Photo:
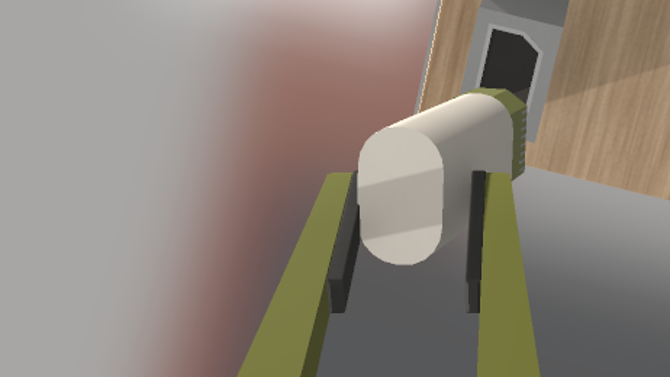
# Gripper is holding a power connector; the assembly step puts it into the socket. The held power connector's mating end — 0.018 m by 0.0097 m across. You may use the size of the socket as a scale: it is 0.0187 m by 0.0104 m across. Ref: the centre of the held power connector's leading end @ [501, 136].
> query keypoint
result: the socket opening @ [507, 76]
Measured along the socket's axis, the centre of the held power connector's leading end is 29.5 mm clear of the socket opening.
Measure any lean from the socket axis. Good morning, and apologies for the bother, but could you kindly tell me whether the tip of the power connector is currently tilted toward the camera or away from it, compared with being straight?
Away
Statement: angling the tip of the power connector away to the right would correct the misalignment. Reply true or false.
false
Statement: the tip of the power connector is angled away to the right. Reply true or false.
true
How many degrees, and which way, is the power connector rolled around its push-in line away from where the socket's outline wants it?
12° counterclockwise.
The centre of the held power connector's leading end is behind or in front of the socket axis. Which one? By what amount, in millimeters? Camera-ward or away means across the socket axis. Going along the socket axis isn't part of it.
Behind, 2.0 mm
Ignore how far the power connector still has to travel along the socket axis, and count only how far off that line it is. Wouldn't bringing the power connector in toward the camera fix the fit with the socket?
Yes
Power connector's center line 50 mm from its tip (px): [414, 187]
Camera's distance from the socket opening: 25.9 cm
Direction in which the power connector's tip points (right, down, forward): [0.25, -0.15, 0.96]
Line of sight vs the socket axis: 18°
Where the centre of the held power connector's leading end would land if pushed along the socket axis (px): [515, 88]
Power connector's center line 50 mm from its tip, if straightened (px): [466, 251]
